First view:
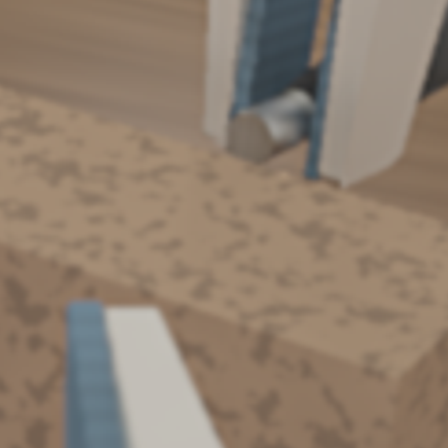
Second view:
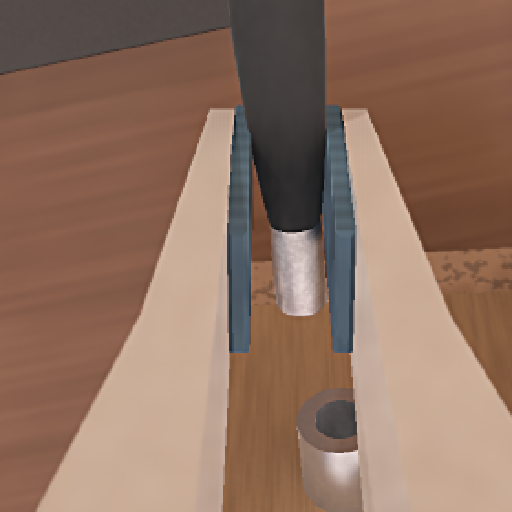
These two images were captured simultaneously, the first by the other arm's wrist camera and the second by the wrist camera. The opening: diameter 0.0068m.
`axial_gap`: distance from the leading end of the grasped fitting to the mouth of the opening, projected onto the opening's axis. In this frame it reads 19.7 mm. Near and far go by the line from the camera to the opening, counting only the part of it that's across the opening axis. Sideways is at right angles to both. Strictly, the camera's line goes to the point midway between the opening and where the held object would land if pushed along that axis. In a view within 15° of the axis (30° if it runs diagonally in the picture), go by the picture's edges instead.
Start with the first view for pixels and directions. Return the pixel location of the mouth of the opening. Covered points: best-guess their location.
(197, 200)
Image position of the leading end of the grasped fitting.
(249, 139)
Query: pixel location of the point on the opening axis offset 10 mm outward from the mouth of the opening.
(239, 171)
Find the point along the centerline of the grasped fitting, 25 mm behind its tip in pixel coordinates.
(338, 94)
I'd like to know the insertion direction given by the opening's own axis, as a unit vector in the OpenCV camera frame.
[-0.56, 0.28, -0.78]
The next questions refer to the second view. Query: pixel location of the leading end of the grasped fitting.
(302, 301)
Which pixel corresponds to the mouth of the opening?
(340, 419)
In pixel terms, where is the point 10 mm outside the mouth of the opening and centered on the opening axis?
(335, 361)
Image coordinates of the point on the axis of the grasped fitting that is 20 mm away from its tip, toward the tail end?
(289, 161)
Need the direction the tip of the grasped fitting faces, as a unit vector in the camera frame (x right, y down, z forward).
[0.08, 0.94, 0.33]
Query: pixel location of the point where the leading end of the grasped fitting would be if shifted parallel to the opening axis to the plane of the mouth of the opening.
(312, 418)
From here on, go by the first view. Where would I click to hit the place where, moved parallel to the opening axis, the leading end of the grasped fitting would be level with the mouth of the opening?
(167, 194)
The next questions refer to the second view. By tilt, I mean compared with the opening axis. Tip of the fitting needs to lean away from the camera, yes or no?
Yes
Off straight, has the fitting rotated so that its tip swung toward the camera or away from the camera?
Toward the camera
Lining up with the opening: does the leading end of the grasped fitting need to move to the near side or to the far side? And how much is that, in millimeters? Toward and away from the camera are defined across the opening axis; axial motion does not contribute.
0.5 mm to the near side
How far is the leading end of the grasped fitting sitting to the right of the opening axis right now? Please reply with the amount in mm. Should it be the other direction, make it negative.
-3.7
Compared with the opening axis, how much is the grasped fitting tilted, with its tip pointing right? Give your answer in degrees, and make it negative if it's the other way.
0.0
